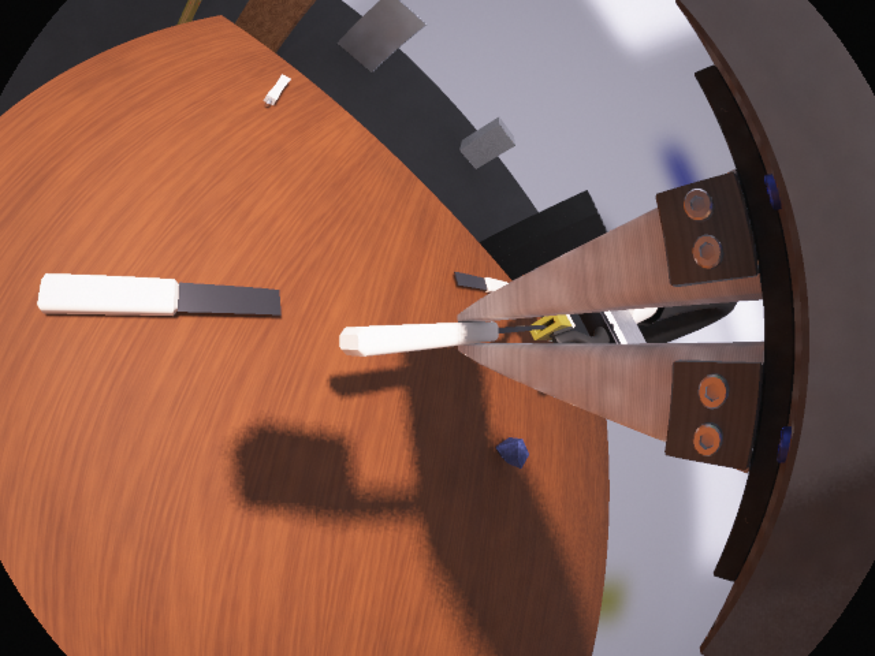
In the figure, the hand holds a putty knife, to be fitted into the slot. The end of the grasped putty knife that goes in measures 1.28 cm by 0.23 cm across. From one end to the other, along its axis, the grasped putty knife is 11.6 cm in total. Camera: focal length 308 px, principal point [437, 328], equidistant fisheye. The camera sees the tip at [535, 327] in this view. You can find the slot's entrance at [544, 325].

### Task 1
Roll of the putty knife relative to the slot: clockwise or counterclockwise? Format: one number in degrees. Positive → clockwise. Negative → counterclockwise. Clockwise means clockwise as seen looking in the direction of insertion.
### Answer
+28

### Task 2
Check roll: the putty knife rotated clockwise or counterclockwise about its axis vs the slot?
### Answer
clockwise
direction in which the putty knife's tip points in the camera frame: [0.69, -0.04, 0.72]
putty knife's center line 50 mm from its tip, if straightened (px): [496, 323]

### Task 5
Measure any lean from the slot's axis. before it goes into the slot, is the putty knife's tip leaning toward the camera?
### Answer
yes

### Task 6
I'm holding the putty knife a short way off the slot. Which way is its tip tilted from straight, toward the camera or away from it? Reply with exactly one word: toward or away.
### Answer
toward

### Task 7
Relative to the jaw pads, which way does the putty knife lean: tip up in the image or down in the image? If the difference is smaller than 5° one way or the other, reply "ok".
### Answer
ok

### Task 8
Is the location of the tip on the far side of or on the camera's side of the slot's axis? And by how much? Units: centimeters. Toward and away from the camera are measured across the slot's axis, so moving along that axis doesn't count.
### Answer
camera's side, 0.2 cm

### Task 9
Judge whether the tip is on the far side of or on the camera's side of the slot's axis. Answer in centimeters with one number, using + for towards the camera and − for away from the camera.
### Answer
+0.2

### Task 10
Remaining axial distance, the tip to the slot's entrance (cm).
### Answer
Hard to tell at this size: about 1.3 to 3.4 cm. A closer look would help.

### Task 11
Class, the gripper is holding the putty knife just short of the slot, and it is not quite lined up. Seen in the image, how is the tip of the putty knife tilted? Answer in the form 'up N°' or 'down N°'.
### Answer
up 4°

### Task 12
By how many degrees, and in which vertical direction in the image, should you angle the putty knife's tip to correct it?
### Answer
4° down
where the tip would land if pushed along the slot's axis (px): [547, 328]

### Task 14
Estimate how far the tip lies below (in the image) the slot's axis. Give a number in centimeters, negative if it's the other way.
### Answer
+0.1
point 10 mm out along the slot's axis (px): [539, 325]
